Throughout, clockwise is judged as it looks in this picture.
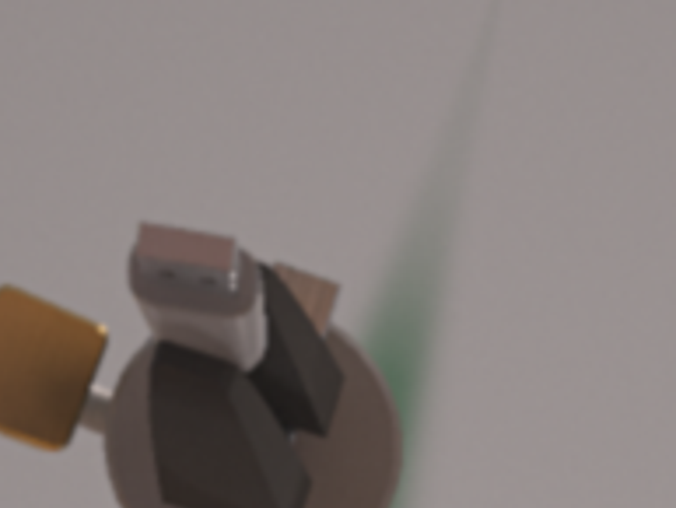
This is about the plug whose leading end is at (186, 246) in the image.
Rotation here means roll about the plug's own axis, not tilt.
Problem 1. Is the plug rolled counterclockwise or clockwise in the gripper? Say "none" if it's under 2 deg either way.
Counterclockwise
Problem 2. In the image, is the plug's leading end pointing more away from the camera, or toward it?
Toward
